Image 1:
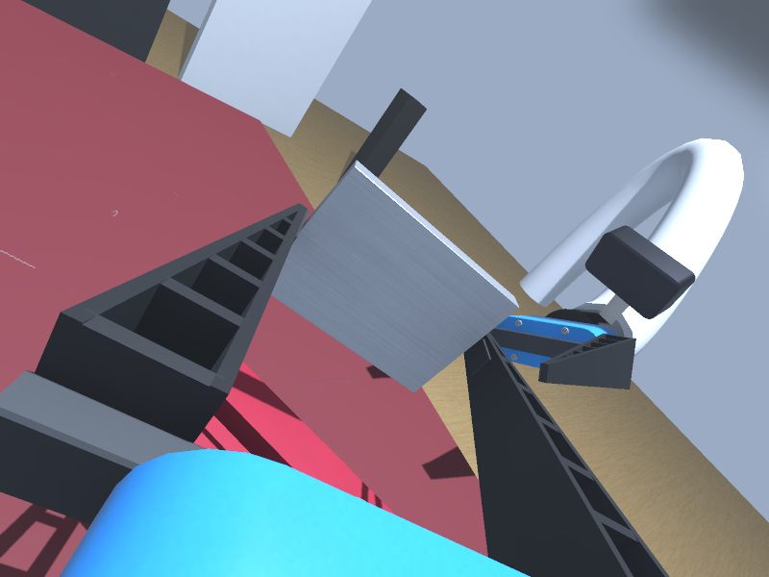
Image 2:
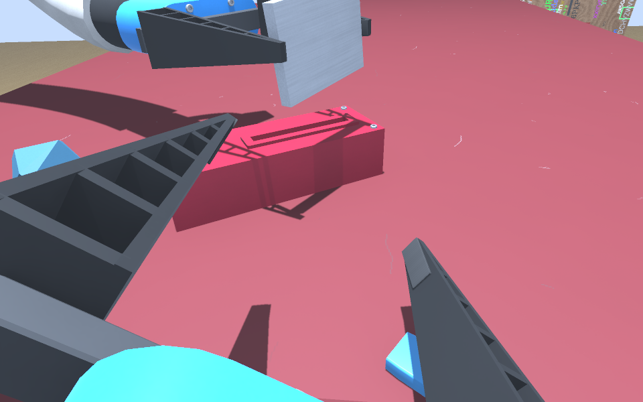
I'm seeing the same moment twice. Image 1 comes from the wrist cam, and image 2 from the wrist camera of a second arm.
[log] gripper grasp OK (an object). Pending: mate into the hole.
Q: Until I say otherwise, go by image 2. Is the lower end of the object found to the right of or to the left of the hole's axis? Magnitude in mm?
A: right, 17.3 mm
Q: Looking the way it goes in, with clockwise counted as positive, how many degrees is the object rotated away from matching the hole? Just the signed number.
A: -26
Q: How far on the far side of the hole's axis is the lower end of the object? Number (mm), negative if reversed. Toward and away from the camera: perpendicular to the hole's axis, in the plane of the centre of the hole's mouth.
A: -22.0
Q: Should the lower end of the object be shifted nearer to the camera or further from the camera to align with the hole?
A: further
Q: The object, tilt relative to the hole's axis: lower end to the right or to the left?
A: right
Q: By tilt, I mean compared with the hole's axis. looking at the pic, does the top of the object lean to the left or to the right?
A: left
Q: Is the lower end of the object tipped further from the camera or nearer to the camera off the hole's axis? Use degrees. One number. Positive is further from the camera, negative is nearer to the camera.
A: 3
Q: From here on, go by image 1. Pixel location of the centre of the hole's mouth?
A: (261, 449)
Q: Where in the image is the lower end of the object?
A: (341, 337)
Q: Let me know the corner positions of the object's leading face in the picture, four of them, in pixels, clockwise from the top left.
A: (261, 274), (412, 380), (413, 393), (255, 285)
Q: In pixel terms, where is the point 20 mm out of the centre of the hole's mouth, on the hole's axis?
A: (292, 413)
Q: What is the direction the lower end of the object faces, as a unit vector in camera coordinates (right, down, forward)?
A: [-0.66, 0.65, 0.39]
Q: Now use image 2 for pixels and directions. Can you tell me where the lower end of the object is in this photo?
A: (326, 84)
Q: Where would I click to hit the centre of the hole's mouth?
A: (301, 128)
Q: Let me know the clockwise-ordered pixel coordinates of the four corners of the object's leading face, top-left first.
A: (281, 105), (354, 65), (363, 66), (291, 107)
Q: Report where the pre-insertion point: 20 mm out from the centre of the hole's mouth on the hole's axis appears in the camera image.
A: (299, 99)
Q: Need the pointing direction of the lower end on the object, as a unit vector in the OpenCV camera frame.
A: [0.12, 0.81, 0.58]
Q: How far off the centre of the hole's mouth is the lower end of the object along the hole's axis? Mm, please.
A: 35.4 mm
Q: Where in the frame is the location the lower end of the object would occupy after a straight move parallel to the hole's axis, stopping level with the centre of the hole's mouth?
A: (328, 139)
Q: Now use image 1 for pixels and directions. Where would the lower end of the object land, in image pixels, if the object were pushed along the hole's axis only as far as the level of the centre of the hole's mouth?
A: (291, 398)
